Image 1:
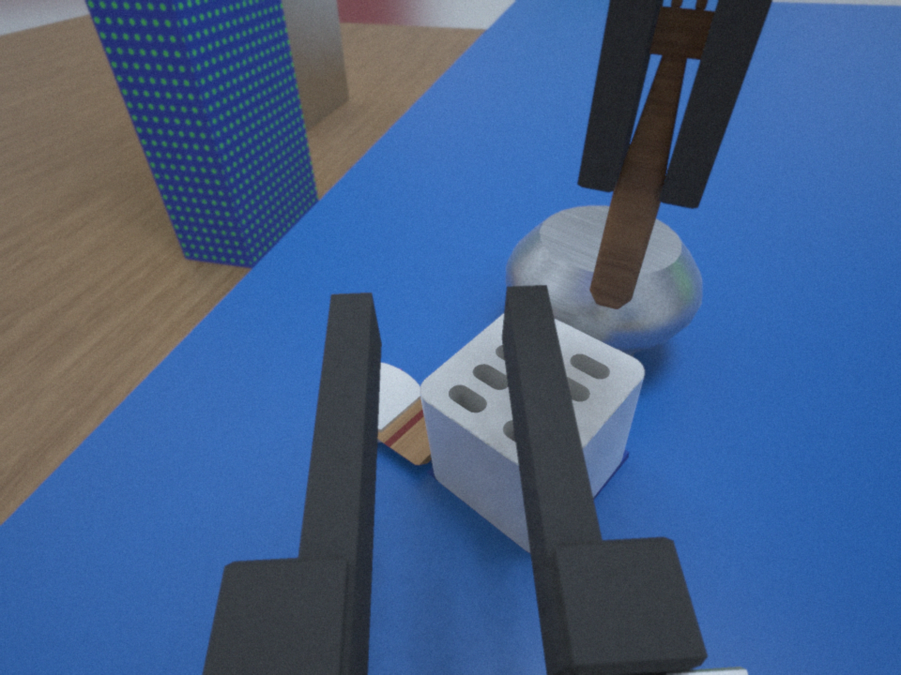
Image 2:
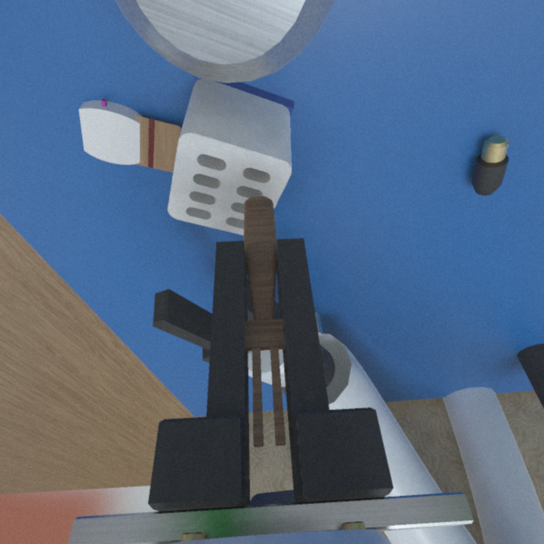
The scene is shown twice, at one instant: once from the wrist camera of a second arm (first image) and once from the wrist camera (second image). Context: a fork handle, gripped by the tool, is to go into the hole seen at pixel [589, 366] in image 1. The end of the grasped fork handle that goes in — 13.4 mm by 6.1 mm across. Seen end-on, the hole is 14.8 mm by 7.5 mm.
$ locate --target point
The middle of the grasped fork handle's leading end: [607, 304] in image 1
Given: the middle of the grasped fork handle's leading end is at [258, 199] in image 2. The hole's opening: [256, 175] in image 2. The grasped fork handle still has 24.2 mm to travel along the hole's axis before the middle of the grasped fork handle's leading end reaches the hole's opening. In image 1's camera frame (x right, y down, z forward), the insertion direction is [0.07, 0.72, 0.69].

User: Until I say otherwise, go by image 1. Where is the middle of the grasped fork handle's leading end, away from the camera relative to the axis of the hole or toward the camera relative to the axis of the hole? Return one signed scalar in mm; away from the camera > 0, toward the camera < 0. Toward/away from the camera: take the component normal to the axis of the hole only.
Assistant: 5.5

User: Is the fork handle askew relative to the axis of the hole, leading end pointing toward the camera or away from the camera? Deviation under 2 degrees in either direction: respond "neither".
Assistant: toward

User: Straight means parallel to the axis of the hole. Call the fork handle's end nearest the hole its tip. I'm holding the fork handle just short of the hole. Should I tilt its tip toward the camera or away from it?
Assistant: Away from the camera.

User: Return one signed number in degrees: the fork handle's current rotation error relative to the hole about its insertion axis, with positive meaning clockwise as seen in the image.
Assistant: -20

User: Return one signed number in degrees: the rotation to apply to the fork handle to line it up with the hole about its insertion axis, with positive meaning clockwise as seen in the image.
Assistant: 20
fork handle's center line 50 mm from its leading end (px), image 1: [650, 147]
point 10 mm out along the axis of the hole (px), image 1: [592, 346]
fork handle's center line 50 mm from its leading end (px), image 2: [261, 274]
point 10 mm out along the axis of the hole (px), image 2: [255, 188]
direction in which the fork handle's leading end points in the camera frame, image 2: [-0.05, -0.70, 0.72]
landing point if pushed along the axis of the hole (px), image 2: [260, 166]
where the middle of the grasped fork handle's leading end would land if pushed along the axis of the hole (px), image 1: [598, 356]

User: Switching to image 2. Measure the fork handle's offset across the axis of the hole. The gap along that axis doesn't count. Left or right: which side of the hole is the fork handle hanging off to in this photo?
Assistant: right

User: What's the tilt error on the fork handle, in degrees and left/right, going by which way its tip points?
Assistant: 3° left
